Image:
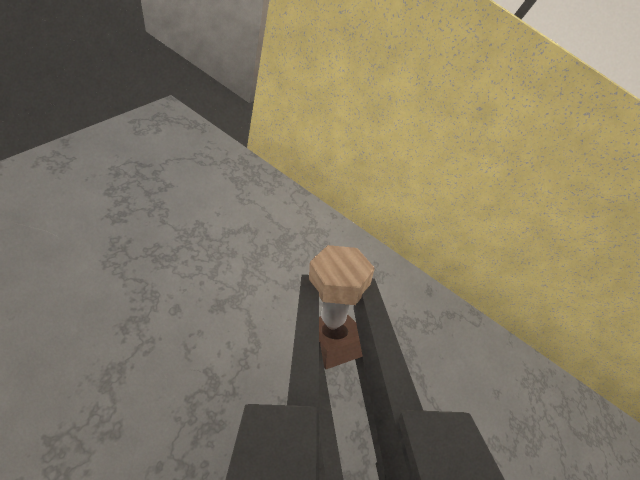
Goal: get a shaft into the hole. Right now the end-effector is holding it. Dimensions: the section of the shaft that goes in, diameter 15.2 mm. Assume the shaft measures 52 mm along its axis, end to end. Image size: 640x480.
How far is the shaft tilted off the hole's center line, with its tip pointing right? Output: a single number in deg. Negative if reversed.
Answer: -3
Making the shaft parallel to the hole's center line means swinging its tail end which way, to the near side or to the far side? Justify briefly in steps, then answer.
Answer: If it were straight, the shaft would be seen about 54° from end-on
It's seen about 34° from end-on
Its tail end leans 54 - 34 = 20° to the near side, so its tip points to the far side
Answer: Far side
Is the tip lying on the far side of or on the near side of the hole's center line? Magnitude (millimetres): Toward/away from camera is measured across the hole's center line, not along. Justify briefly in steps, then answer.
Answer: Tip at (332,324), hole at (334,330)
Gap along the axis ≈ 7.5 mm
Pushed straight in, it lands at (331,334)
Its miss has a component of 4.6 px to the near side
Scale that way ≈ 1.01 px/mm
Offset = 4.6 / 1.01 = 4.6 mm
Answer: Near side, 4.6 mm
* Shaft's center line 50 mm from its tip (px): (341,267)
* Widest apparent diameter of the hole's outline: 27 px
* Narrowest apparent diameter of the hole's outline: 17 px
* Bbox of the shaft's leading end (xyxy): [326, 319, 338, 329]
